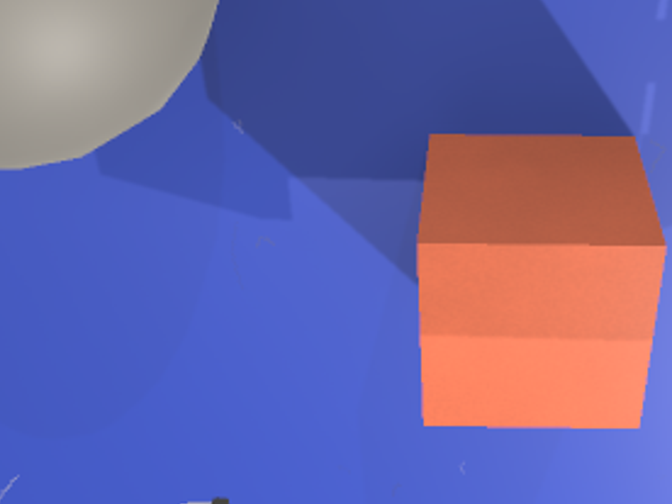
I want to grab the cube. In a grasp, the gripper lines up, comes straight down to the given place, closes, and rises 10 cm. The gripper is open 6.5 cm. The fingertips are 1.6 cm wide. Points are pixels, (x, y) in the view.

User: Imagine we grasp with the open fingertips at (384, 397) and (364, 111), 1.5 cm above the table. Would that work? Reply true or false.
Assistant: false
